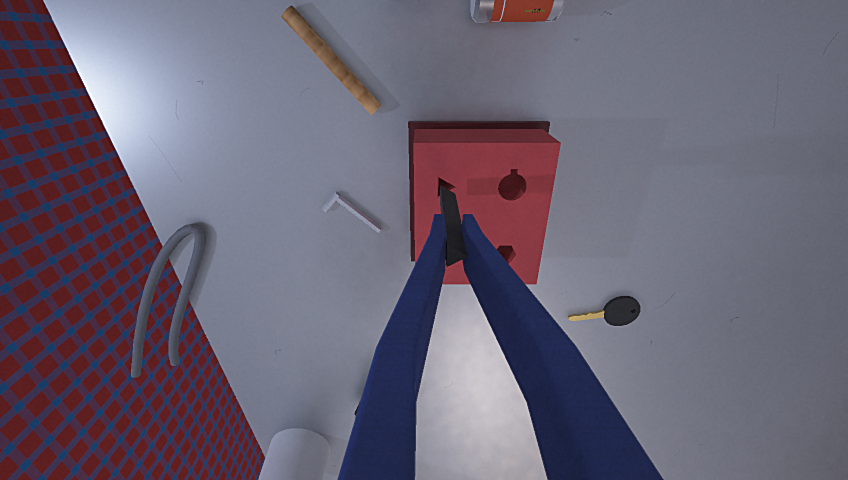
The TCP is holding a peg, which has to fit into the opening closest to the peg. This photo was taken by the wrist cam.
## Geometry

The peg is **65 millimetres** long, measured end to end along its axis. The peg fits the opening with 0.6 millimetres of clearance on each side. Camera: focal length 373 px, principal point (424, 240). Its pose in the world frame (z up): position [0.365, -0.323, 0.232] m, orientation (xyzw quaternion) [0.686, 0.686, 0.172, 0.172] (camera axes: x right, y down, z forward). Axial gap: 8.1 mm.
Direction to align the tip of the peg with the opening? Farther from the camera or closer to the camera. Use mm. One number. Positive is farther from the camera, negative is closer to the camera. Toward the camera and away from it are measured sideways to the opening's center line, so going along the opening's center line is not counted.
-0.5
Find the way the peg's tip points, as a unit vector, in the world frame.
[0.00, 0.00, -1.00]
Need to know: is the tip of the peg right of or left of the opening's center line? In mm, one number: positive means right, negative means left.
0.0
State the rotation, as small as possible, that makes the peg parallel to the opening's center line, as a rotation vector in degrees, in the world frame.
[0, 0, 0]
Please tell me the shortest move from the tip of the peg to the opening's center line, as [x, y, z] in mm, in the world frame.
[-0.5, -0.1, 0.0]
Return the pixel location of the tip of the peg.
(445, 193)
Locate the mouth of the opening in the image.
(444, 187)
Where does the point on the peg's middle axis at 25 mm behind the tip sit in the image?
(447, 212)
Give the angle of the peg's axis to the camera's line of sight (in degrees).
21
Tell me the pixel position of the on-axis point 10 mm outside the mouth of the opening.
(445, 194)
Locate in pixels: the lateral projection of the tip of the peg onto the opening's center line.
(445, 192)
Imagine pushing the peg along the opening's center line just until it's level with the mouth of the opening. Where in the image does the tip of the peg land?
(444, 188)
